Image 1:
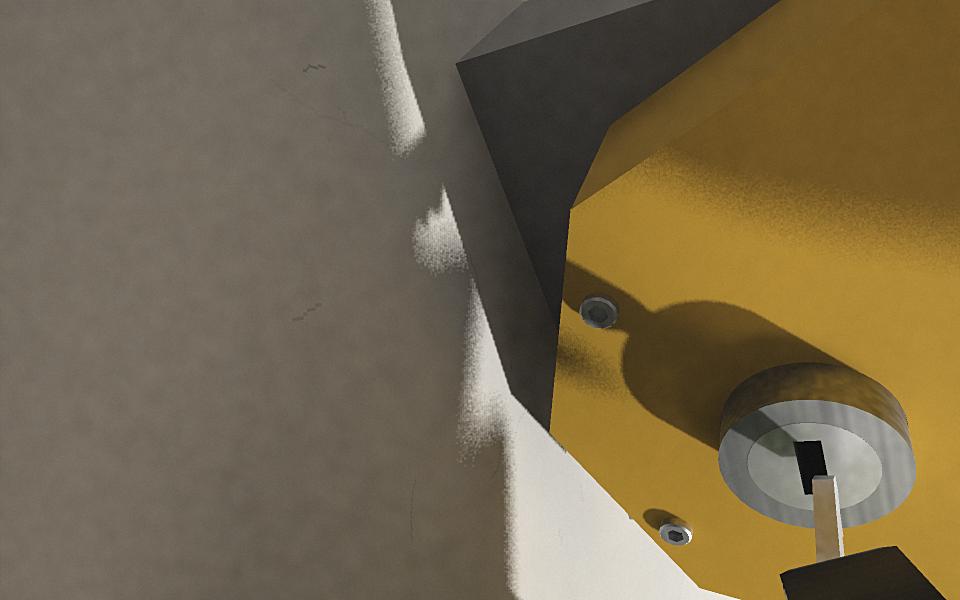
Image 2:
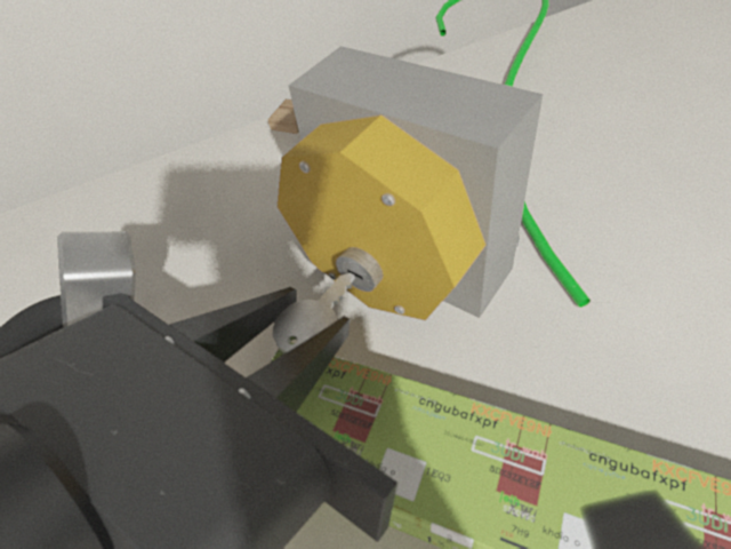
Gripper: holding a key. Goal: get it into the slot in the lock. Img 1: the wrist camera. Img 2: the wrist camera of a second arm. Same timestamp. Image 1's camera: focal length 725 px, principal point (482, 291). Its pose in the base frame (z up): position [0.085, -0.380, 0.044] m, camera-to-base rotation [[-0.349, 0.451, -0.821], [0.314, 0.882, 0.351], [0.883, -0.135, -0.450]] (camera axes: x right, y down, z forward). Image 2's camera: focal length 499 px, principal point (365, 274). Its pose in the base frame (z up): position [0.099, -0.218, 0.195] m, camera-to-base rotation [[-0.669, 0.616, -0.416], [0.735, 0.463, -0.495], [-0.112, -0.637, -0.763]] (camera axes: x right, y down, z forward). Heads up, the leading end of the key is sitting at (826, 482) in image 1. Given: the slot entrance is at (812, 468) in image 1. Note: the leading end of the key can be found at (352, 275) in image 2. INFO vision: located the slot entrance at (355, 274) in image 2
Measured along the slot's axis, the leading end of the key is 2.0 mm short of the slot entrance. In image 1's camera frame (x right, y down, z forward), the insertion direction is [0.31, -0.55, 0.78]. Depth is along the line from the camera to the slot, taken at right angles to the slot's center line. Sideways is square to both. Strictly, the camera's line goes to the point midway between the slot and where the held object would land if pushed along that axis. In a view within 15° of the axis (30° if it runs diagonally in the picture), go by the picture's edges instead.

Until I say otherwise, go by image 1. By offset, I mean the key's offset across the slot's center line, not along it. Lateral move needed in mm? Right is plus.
-1.2 mm
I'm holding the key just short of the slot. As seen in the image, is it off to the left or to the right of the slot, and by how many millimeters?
To the right, 1.2 mm
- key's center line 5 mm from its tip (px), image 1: (829, 520)
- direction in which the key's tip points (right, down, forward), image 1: [0.31, -0.55, 0.78]
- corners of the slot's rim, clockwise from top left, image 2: (347, 268), (362, 276), (363, 280), (347, 272)
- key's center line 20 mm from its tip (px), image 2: (322, 309)
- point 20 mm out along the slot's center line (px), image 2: (325, 307)
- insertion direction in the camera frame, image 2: [0.58, -0.67, 0.47]
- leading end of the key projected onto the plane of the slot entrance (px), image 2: (355, 272)
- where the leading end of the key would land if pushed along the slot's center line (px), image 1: (825, 468)
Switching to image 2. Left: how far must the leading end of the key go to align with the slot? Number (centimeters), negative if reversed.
-0.05
